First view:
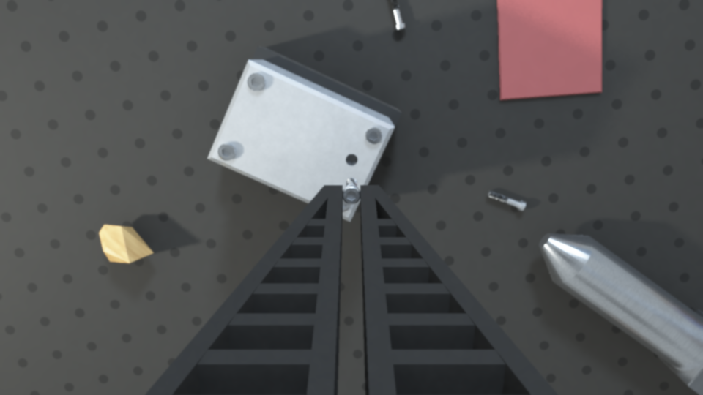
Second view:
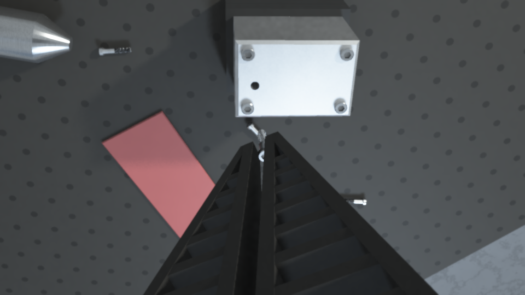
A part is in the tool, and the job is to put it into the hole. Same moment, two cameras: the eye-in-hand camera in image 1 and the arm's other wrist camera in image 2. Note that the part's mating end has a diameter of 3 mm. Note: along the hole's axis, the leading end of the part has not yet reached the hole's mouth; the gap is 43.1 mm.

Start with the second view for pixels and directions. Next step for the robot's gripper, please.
It's lined up and straight, so slide it straight in.
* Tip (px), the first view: (351, 182)
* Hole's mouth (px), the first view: (351, 159)
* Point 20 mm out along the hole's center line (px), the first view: (351, 169)
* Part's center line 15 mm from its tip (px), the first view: (351, 194)
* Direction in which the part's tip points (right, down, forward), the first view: [0.00, -0.22, 0.98]
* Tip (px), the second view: (261, 133)
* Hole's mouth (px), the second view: (254, 85)
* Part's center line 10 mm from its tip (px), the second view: (263, 146)
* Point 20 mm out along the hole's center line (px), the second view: (257, 105)
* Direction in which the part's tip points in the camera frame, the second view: [-0.07, -0.50, 0.86]
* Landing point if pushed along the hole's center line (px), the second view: (255, 86)
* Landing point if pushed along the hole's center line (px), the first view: (351, 159)
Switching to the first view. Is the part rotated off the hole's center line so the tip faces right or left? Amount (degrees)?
0°
